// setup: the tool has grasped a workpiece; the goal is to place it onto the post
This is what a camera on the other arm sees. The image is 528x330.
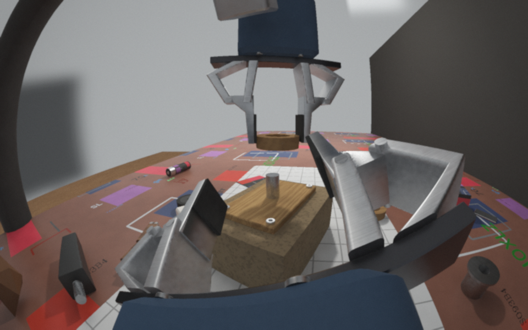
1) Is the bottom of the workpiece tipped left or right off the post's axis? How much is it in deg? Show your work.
Bottom at (277,147)
10 mm back along its center line: (277,136)
If it were straight, that would be at (277,136)
The difference has a component of 0.3 px right
At about 1.12 px/mm, that's 0.3 / 1.12 = 0.3 mm
Its top leans asin(0.3 / 10) = 2° that way, so its bottom points left
Answer: left, 2°
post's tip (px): (272,174)
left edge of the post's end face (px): (265,174)
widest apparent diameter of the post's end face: 14 px
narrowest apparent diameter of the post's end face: 4 px
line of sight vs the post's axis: 73°
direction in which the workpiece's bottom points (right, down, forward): [0.01, 0.97, 0.25]
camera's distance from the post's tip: 16.9 cm
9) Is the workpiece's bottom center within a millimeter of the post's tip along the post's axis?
no
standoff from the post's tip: 21.7 mm
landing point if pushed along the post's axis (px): (277,170)
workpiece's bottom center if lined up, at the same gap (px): (272,149)
